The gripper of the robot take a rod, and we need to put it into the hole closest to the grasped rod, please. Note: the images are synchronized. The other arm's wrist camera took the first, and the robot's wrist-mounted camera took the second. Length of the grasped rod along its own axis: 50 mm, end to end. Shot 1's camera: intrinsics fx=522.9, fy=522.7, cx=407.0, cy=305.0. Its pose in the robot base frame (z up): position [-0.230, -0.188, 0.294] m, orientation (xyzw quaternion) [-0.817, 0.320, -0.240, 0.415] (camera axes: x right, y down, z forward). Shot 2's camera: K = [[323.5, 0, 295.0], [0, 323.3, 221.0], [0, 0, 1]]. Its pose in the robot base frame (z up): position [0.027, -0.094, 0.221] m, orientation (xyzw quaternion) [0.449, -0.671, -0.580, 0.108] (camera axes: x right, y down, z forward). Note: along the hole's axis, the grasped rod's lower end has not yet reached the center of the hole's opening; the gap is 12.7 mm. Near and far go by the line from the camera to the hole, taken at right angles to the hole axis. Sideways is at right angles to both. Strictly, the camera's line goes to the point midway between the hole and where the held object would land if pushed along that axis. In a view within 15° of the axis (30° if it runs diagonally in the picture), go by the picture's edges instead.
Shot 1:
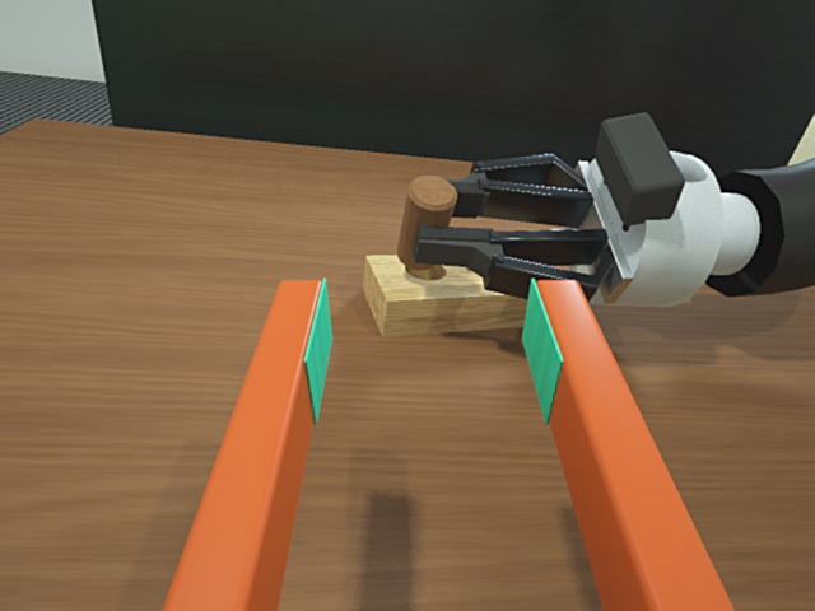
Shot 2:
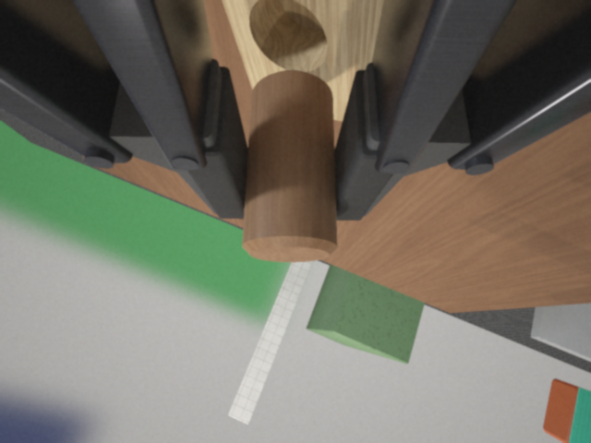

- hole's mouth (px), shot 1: [425, 269]
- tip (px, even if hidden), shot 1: [417, 255]
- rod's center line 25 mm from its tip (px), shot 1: [424, 225]
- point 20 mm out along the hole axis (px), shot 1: [430, 239]
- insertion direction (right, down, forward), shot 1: [-0.13, 0.83, 0.54]
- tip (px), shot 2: [292, 95]
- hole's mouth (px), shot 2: [287, 38]
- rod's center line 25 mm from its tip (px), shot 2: [291, 168]
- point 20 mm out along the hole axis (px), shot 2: [260, 88]
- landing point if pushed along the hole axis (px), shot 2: [307, 64]
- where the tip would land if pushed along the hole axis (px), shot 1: [414, 274]
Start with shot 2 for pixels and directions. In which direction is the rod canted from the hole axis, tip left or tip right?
left
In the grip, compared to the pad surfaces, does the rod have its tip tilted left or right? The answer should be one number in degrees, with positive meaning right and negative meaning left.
0
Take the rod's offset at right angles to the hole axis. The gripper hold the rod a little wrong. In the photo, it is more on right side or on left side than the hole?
Right side
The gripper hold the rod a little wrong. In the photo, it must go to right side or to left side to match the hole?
Left side
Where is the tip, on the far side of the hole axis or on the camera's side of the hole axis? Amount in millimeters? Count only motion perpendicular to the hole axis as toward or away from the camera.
4.8 mm to the far side
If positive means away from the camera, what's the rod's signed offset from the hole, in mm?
+4.8 mm
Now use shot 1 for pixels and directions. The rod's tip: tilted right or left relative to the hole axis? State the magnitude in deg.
3 deg left
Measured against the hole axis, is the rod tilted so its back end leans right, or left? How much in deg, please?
3 deg right
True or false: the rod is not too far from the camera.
True
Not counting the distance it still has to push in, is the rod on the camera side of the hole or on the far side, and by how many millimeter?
On the camera side, 8.3 mm.
